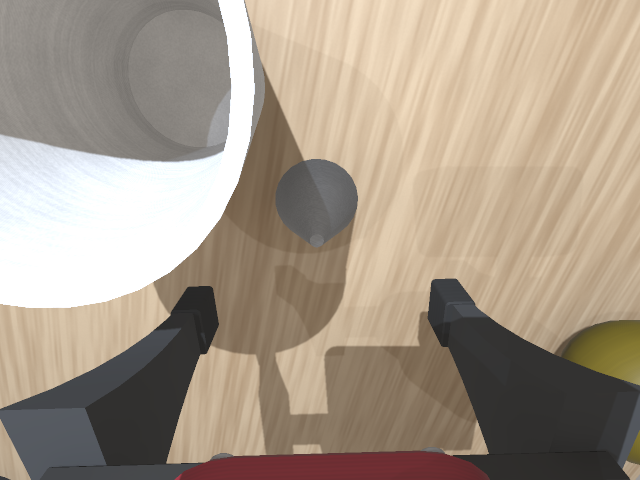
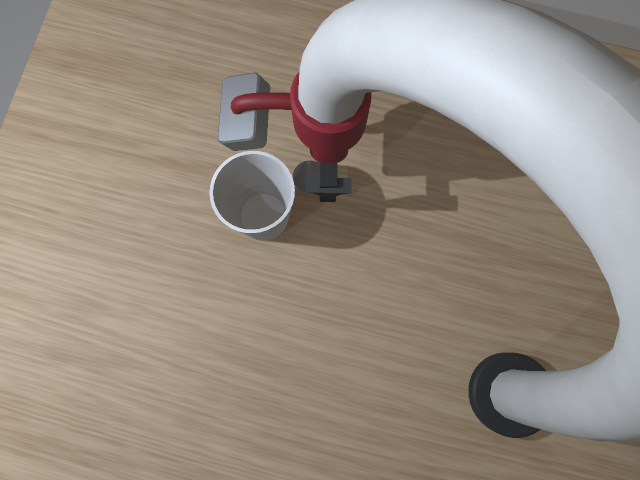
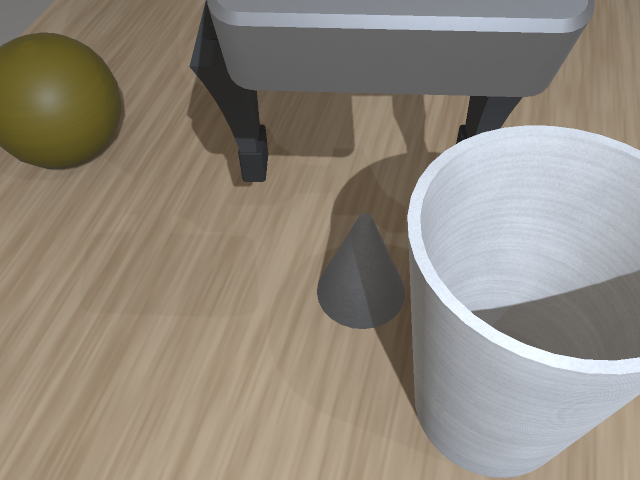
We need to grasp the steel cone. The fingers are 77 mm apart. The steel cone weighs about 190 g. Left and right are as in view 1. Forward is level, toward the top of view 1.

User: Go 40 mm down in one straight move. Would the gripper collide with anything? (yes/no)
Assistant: no
